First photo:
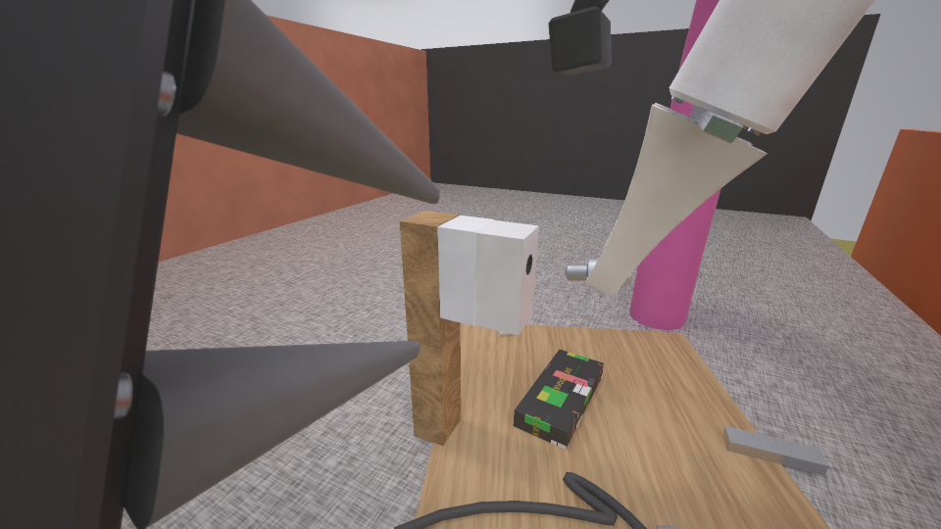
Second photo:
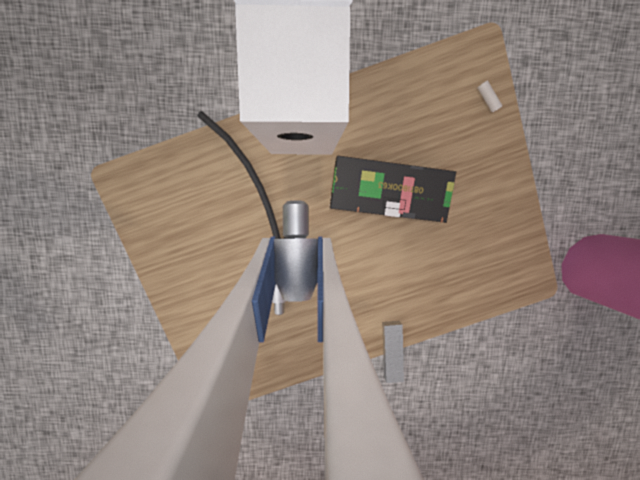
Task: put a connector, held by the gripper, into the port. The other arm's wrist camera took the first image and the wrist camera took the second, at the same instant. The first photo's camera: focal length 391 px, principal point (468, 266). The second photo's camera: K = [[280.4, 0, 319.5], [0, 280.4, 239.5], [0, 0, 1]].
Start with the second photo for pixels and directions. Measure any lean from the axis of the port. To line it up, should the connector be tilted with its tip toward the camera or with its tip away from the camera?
Tilt it 9° with its tip toward the camera.
